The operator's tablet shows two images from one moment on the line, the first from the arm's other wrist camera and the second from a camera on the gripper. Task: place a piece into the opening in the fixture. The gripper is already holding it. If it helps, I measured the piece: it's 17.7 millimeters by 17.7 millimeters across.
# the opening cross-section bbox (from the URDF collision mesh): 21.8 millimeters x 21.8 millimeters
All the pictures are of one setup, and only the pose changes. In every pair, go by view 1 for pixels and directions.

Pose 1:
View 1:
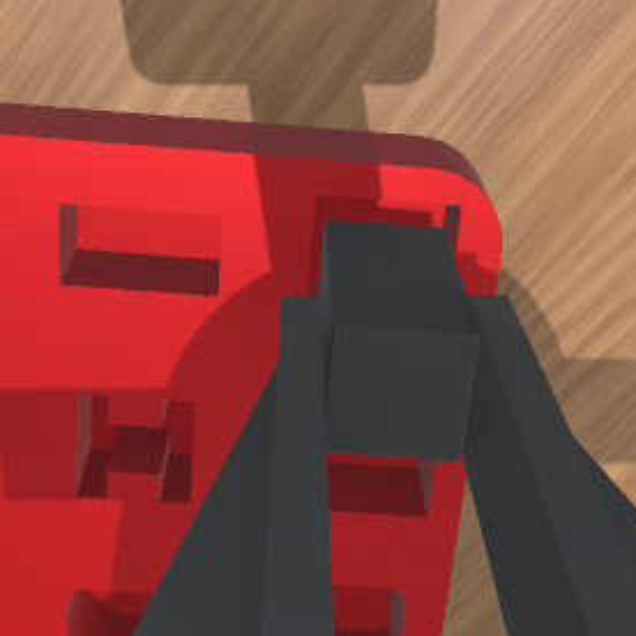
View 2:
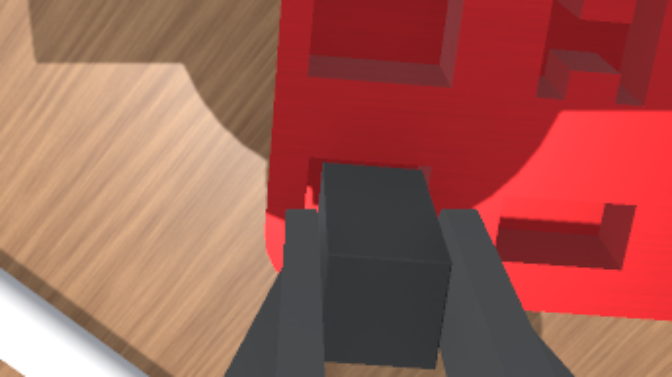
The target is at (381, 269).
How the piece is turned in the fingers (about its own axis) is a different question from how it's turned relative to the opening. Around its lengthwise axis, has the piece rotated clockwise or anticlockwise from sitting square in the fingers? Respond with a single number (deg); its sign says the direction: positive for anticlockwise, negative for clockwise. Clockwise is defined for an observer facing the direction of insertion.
-5

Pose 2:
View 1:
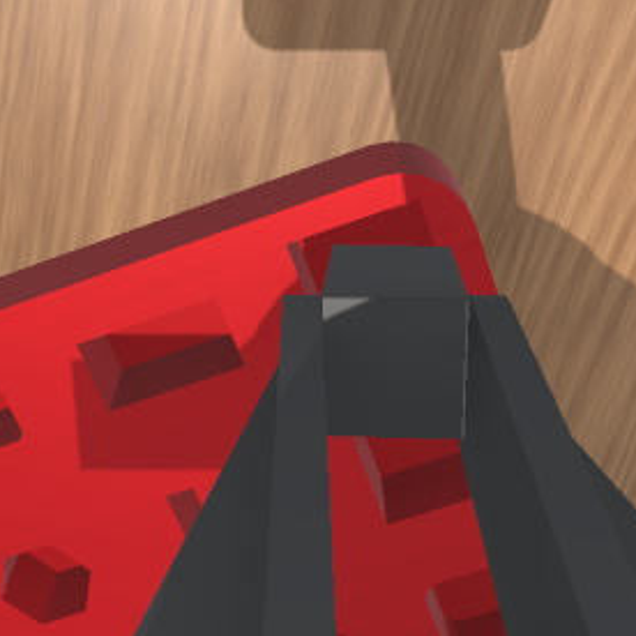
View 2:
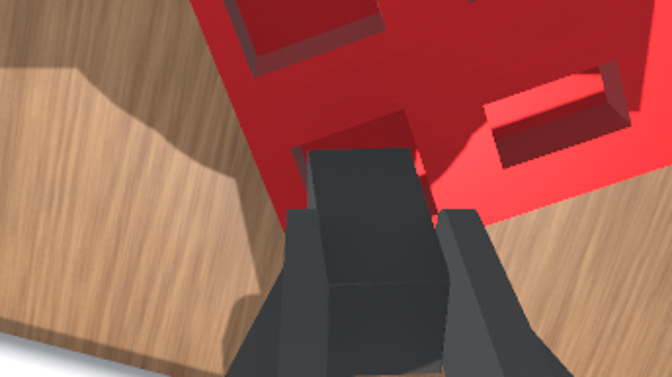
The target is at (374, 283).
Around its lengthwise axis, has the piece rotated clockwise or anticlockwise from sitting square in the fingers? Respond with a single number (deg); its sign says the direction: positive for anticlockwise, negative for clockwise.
0

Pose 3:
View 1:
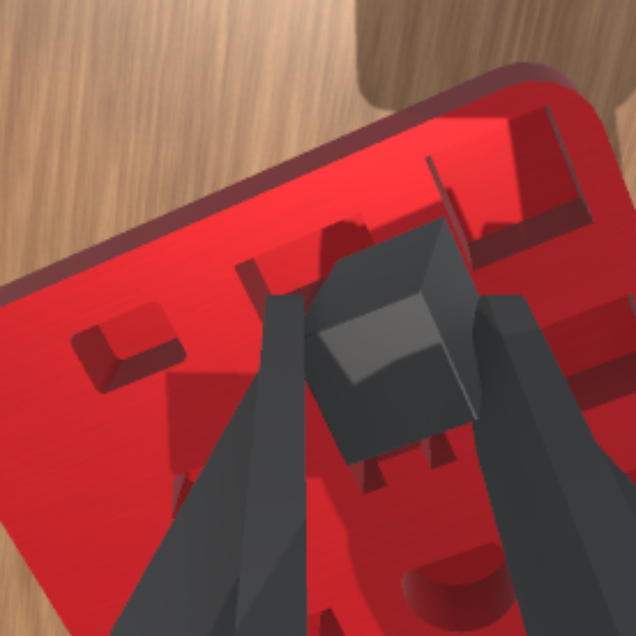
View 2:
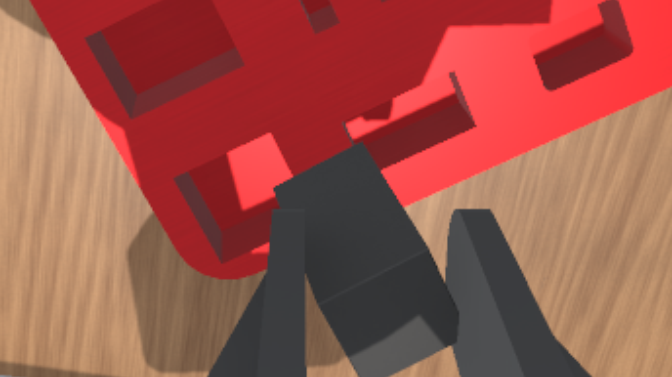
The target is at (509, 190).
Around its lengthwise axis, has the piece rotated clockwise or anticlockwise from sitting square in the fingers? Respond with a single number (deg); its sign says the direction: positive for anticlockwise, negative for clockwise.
25

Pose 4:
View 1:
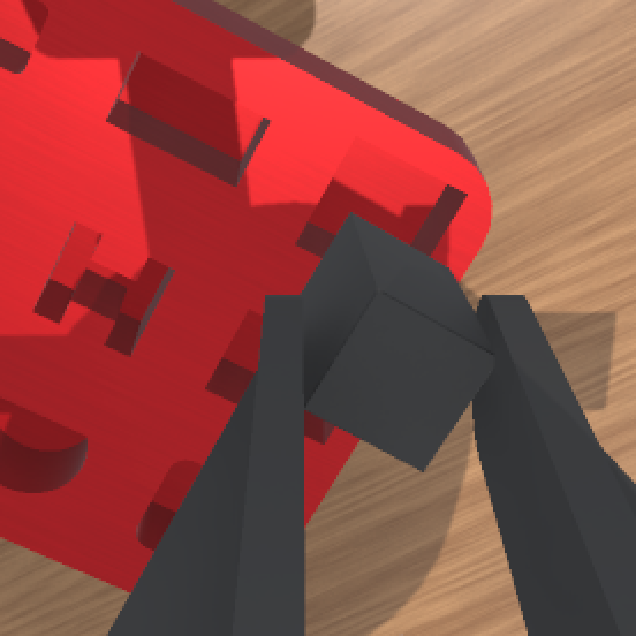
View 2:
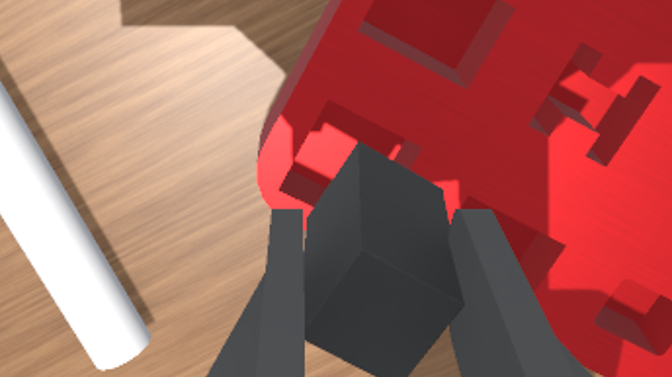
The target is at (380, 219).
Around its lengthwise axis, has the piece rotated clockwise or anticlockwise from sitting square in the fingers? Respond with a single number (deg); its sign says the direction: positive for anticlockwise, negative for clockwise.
-30

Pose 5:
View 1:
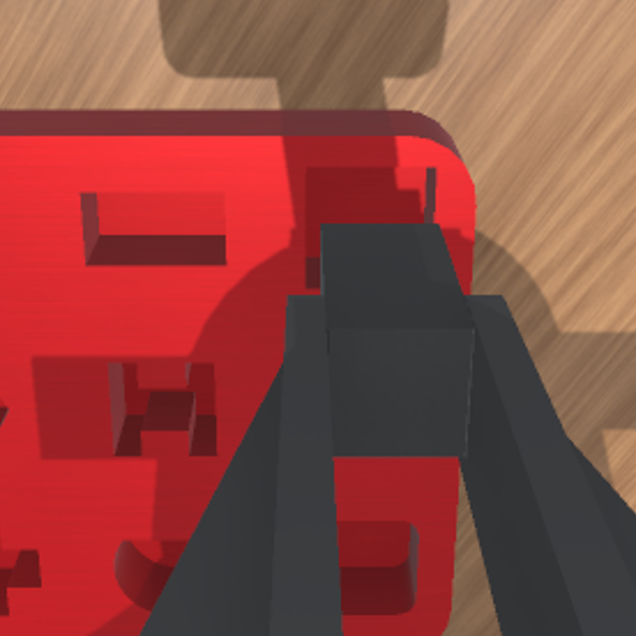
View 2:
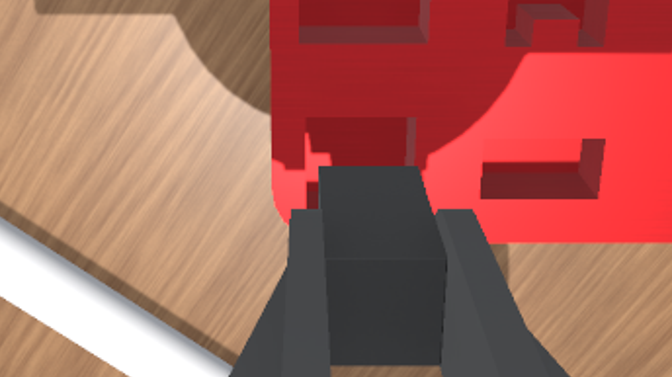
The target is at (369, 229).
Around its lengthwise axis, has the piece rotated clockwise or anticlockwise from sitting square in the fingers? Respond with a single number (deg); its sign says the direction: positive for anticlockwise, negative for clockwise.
0
